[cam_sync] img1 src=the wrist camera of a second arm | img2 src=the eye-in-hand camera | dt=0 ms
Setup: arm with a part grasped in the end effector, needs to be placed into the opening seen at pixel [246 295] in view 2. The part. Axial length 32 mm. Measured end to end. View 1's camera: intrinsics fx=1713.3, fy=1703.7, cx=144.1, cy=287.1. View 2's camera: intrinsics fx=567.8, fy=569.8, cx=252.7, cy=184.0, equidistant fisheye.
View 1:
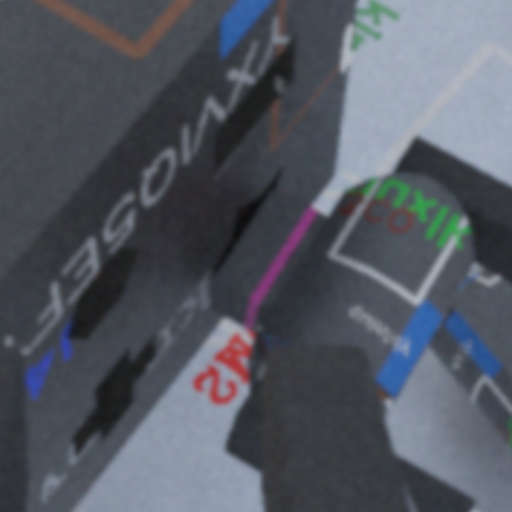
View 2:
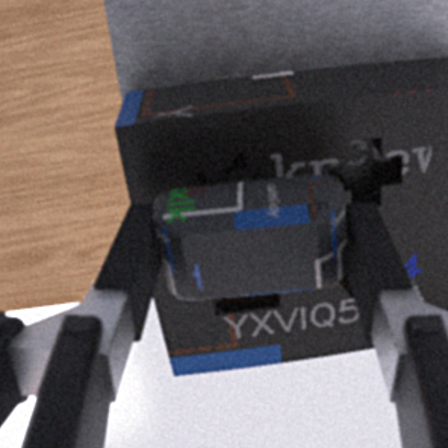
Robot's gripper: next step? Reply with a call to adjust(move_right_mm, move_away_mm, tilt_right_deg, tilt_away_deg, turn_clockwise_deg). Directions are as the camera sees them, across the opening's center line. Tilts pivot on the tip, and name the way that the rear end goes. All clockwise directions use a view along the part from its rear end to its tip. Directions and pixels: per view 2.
adjust(-5.8, 32.3, 5, 6, 1)
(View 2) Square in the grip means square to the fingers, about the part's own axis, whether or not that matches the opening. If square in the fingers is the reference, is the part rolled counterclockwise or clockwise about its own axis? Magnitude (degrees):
6° counterclockwise
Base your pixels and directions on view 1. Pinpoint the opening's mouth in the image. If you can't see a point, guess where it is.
[255, 108]
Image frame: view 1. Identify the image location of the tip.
[241, 247]
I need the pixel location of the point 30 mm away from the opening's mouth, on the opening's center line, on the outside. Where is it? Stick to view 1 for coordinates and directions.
[439, 215]
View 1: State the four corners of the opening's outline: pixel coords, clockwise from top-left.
[295, 36], [292, 85], [215, 178], [215, 132]
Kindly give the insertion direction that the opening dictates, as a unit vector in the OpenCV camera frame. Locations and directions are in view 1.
[-0.81, -0.51, 0.29]
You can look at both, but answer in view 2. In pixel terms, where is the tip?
[252, 199]
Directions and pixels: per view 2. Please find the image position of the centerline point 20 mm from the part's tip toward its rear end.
[252, 235]
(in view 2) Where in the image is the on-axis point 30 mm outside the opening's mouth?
[256, 368]
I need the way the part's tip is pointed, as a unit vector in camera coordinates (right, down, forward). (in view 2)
[0.00, -0.39, 0.92]
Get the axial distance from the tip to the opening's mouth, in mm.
1.6
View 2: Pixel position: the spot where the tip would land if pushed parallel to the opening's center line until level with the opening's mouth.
[251, 196]
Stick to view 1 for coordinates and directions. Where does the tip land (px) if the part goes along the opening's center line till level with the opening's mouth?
[232, 242]
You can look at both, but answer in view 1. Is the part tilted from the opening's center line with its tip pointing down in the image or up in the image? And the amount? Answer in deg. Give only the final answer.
2° down
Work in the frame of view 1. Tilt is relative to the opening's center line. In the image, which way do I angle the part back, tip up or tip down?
Tip up
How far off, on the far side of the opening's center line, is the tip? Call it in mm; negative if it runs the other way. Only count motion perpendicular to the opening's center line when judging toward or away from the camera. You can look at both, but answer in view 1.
+27.0
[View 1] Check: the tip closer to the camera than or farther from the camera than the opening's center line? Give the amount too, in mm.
27.0 mm farther
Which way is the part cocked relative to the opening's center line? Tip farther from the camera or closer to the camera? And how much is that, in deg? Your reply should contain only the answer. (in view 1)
7° closer
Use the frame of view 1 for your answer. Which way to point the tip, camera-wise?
Away from the camera.
